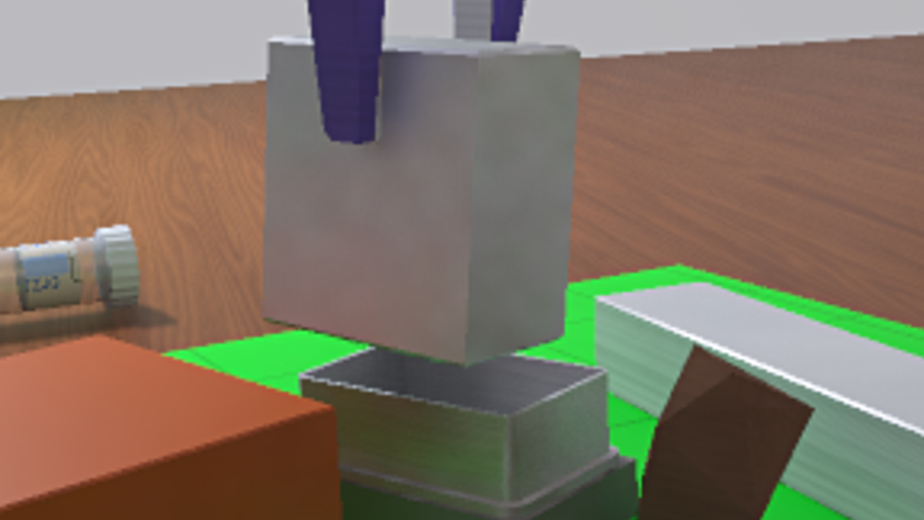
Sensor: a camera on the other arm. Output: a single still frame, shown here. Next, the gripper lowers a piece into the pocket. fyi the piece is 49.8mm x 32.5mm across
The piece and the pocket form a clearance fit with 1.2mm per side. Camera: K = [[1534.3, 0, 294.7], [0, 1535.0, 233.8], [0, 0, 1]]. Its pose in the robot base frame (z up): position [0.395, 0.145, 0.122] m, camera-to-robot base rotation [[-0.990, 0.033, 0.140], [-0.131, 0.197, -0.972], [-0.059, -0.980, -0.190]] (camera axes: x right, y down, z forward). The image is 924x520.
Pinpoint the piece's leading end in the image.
(410, 331)
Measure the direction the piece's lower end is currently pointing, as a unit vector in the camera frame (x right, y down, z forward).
[-0.02, 0.98, 0.17]
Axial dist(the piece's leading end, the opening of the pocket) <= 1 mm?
No
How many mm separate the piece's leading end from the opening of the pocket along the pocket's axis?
13 mm
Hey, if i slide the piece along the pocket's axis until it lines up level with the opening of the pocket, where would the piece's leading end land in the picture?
(413, 395)
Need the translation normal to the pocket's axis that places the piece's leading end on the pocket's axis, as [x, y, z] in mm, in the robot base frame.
[-6.7, -15.6, 0.0]
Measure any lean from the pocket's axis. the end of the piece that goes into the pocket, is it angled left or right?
left
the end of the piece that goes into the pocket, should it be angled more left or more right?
right
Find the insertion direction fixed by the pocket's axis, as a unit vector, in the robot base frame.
[0.00, 0.00, -1.00]
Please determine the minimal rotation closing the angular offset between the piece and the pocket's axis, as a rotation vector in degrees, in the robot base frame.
[-2, 5, 0]
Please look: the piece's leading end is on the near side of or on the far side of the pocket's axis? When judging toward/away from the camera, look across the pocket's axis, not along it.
Near side
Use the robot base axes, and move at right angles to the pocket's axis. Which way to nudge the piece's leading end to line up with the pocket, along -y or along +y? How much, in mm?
Unclear from this view: somewhere between 18 mm -y and 8 mm -y. I'd look again from closer, or from another side.
